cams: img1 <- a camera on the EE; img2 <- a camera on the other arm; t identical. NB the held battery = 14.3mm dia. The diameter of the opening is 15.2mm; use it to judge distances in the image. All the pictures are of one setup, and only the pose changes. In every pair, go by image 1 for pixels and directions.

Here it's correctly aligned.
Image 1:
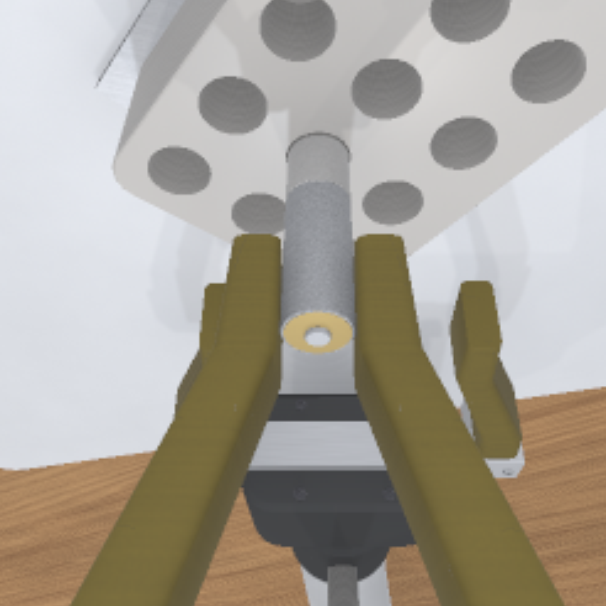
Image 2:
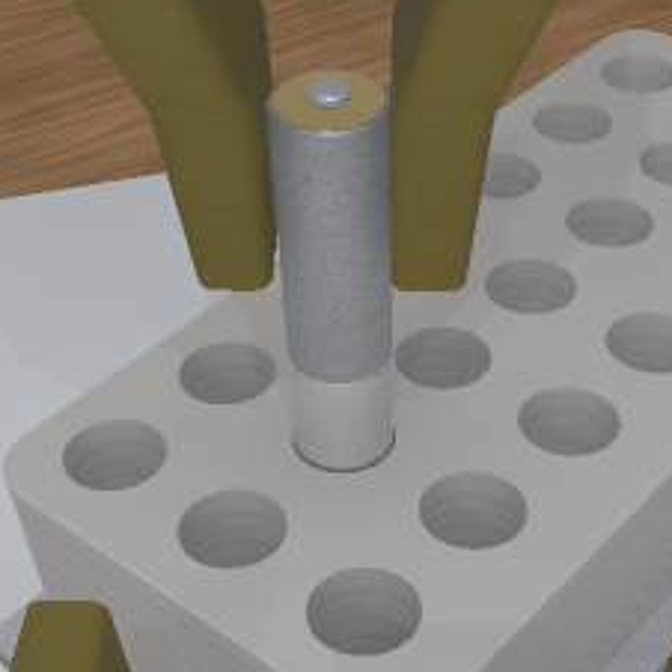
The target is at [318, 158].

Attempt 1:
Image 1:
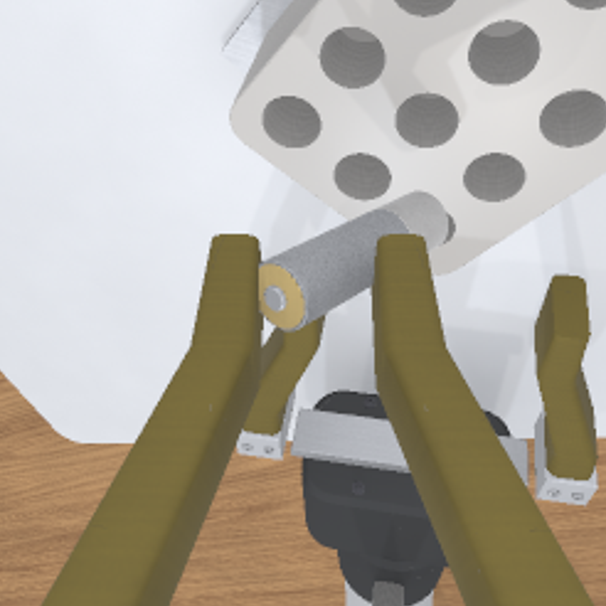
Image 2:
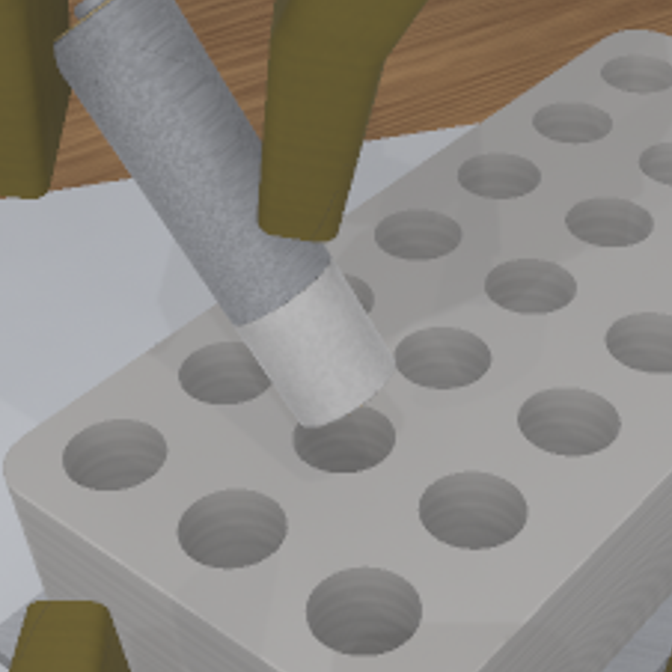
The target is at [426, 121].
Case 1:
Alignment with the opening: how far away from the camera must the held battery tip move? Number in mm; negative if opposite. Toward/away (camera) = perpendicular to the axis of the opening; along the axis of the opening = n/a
-14.2
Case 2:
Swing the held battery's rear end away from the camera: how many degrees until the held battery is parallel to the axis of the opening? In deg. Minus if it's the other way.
18
